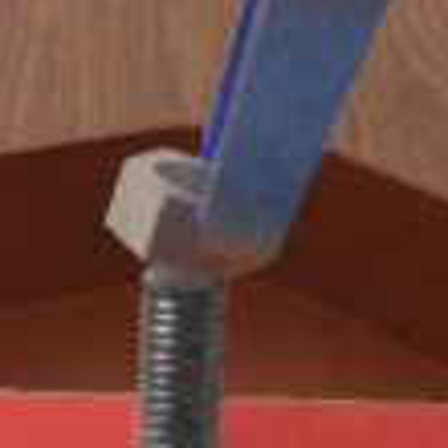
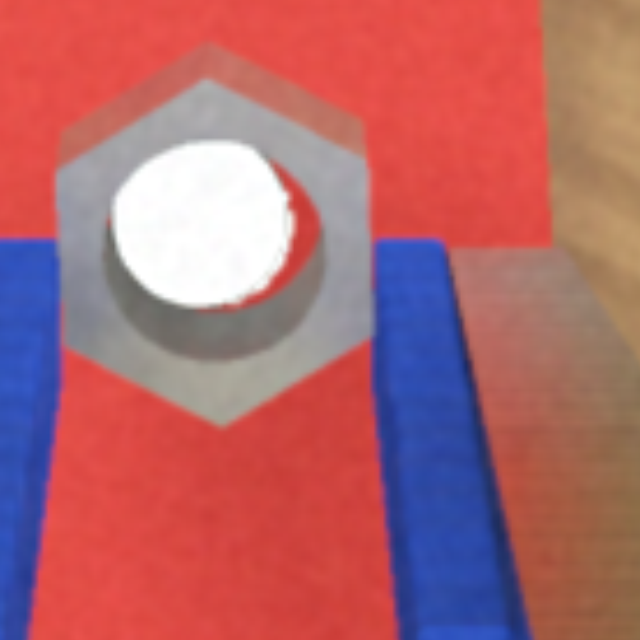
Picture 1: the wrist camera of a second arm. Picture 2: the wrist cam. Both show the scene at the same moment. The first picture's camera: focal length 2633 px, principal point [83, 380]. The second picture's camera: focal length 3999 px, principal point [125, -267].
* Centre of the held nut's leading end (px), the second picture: [215, 207]
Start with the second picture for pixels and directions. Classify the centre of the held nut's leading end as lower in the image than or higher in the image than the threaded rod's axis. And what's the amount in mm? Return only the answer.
0 mm
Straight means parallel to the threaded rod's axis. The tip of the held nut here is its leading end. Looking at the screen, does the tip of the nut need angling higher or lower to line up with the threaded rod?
Lower
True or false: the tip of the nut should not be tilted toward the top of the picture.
True
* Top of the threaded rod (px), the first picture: [185, 273]
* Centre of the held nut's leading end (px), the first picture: [180, 249]
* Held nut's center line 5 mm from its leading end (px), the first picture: [203, 183]
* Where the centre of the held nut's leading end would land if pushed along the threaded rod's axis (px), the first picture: [179, 271]
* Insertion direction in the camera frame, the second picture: [0.02, 0.11, 0.99]
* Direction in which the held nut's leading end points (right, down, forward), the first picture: [-0.30, 0.88, 0.38]
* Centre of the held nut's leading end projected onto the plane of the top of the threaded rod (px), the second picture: [215, 206]
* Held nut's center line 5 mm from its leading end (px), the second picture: [214, 253]
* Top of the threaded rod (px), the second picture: [199, 218]
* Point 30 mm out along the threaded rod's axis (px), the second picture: [196, 230]
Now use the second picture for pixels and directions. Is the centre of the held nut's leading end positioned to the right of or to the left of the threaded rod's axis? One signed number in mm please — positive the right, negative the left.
+1
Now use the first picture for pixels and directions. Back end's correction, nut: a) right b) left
b
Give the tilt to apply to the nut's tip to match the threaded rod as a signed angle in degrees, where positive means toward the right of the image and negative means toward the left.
+16°
